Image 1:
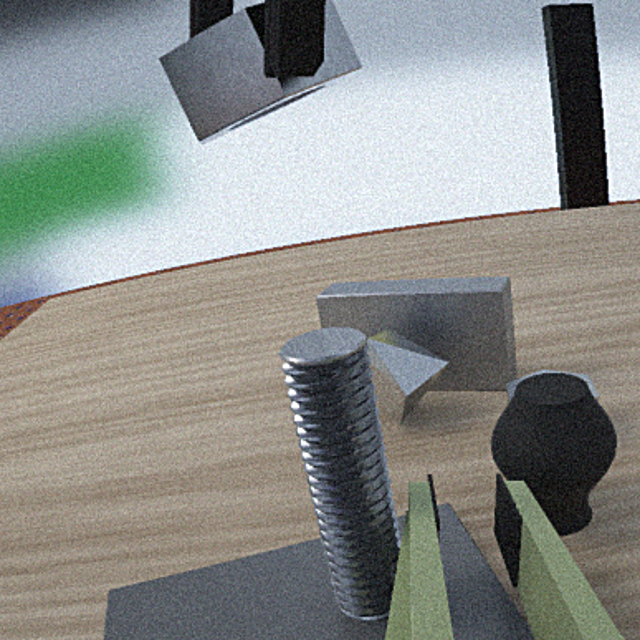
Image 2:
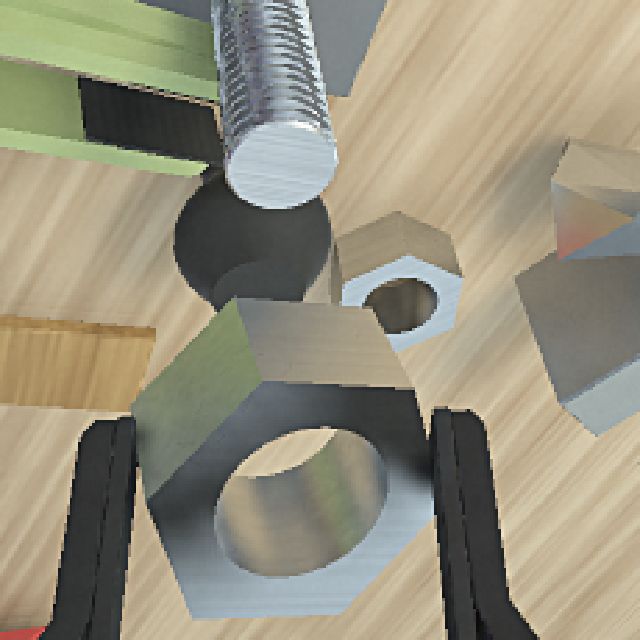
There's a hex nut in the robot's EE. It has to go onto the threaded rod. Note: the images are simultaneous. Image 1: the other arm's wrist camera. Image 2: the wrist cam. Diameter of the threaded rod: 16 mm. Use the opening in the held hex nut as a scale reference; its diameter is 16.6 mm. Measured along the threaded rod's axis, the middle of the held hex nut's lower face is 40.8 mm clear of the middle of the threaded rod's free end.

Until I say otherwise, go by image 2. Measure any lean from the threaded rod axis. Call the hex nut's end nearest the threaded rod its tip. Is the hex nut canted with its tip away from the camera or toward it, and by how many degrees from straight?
Tip away from the camera, 12°
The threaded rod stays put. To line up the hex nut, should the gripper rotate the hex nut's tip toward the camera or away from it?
Rotate the tip 12° toward the camera.
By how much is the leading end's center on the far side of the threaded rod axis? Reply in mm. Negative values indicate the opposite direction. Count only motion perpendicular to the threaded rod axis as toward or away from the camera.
-3.0
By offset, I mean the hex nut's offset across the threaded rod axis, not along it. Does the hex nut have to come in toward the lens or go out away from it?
out
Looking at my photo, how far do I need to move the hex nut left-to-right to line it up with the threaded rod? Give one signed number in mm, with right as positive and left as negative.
+4.5 mm
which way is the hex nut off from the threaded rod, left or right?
left
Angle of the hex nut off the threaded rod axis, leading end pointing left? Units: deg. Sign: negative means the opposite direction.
9
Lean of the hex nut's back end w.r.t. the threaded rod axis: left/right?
right
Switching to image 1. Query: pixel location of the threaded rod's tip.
(322, 342)
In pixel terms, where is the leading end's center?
(276, 107)
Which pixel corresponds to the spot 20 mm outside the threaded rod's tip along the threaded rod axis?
(301, 230)
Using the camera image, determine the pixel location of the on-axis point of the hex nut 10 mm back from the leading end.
(250, 49)
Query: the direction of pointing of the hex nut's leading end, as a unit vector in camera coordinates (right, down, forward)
[0.39, 0.82, 0.42]
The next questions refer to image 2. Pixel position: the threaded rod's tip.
(281, 167)
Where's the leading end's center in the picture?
(271, 409)
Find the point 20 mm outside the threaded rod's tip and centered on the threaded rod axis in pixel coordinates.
(296, 275)
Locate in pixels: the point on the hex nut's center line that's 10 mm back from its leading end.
(294, 476)
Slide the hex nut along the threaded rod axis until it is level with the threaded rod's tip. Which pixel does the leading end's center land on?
(246, 155)
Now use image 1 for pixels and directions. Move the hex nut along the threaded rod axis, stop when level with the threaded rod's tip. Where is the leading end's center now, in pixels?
(321, 353)
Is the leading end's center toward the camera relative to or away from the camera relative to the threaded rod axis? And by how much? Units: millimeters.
5.4 mm toward
